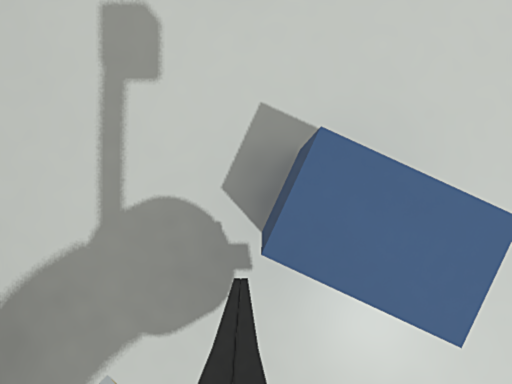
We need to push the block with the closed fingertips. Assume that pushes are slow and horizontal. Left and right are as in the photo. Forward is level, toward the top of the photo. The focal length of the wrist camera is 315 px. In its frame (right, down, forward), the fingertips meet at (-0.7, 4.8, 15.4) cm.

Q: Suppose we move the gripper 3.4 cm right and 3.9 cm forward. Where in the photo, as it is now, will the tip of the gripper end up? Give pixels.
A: (311, 209)

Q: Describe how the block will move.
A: It slides, and turns clockwise by about 25° (seen from above).

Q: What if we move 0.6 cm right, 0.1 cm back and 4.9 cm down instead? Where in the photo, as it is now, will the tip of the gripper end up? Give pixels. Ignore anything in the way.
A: (255, 268)
